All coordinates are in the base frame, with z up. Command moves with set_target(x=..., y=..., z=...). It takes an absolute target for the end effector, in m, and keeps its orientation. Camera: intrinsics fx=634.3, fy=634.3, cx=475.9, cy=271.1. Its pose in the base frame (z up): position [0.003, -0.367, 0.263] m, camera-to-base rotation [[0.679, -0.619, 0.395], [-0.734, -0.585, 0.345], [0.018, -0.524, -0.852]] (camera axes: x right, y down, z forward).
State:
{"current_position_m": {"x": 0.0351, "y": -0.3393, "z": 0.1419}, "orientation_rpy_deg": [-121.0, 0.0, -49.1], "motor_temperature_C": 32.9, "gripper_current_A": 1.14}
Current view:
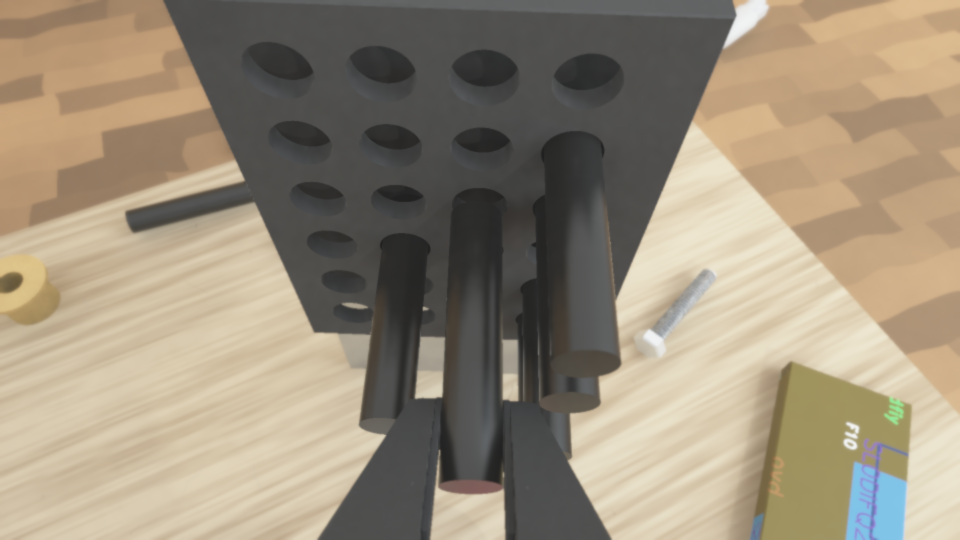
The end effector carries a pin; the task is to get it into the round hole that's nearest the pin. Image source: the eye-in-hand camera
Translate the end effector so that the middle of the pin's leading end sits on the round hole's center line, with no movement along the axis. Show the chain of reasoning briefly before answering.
Now at {"x": 0.0351, "y": -0.3393, "z": 0.1419}
Move by {"x": 0.0004, "y": -0.0005, "z": -0.0004}
x: 0.0351 + 0.0004 = 0.0355
y: -0.3393 - 0.0005 = -0.3398
z: 0.1419 - 0.0004 = 0.1415
Answer: set_target(x=0.0355, y=-0.3398, z=0.1415)
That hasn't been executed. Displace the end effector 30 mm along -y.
set_target(x=0.0351, y=-0.3693, z=0.1419)
